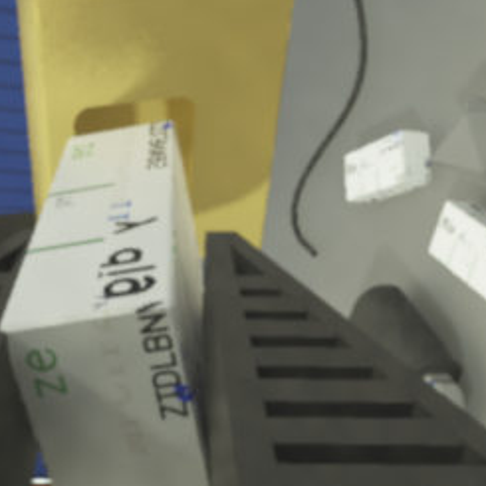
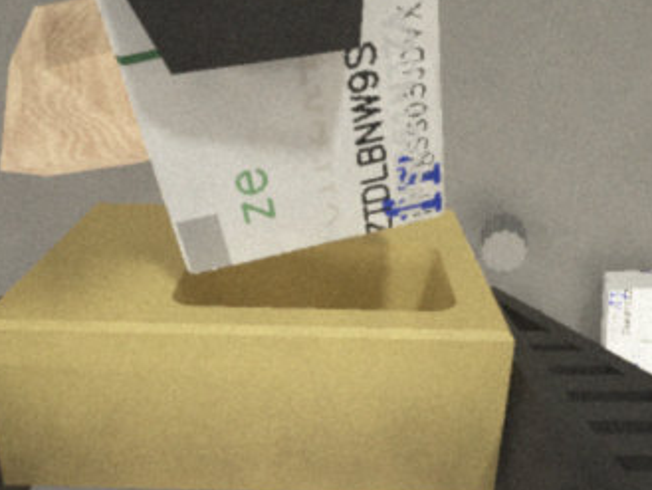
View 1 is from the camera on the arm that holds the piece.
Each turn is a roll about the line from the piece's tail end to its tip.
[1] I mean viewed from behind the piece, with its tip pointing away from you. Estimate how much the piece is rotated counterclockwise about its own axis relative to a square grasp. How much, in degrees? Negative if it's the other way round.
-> 11

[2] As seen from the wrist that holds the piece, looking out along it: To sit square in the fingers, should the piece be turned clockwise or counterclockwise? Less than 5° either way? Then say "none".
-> Clockwise

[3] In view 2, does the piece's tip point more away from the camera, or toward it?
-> Away

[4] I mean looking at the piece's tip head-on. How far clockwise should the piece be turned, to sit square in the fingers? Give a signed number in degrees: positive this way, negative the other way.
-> -11

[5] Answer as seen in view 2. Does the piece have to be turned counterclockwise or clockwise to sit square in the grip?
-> Clockwise
